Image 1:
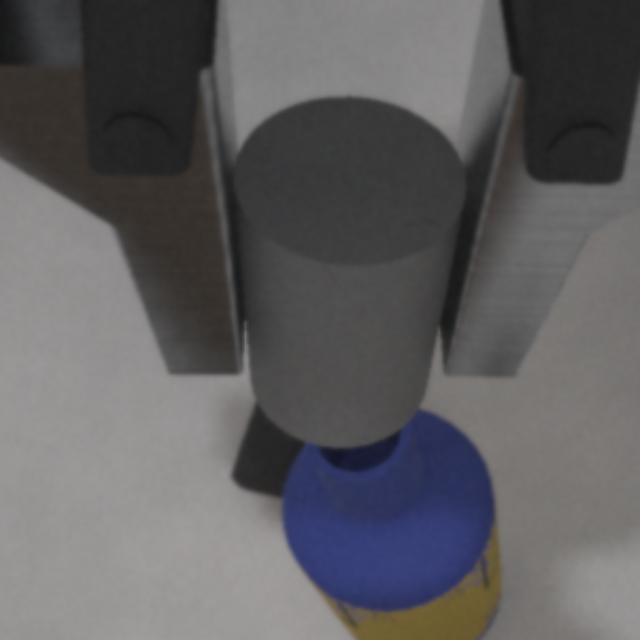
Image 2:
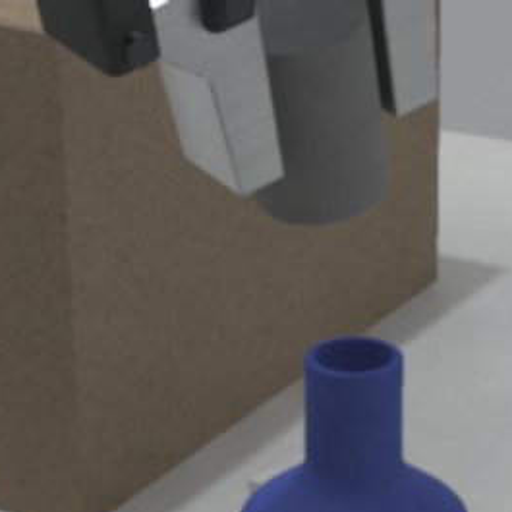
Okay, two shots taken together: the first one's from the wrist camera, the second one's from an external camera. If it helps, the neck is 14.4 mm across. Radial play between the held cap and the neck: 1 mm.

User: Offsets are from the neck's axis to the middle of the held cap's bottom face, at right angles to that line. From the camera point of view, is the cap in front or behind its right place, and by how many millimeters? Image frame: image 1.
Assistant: In front, 5 mm
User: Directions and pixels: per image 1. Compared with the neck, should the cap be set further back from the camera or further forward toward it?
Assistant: Further back
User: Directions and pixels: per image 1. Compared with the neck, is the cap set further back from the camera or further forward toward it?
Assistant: Further forward
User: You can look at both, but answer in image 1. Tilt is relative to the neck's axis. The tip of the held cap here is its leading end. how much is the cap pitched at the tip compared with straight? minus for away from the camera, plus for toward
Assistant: +2.5°
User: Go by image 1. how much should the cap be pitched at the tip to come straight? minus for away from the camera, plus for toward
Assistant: -2.5°
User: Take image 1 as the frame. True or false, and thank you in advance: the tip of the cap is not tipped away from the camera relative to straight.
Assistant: True
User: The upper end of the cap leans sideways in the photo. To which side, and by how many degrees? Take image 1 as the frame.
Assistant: Right, 14.1°
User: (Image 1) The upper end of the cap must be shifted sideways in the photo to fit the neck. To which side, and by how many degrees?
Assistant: Left, 14.1°
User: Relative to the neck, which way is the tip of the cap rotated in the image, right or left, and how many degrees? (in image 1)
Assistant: Left, 14.1 degrees
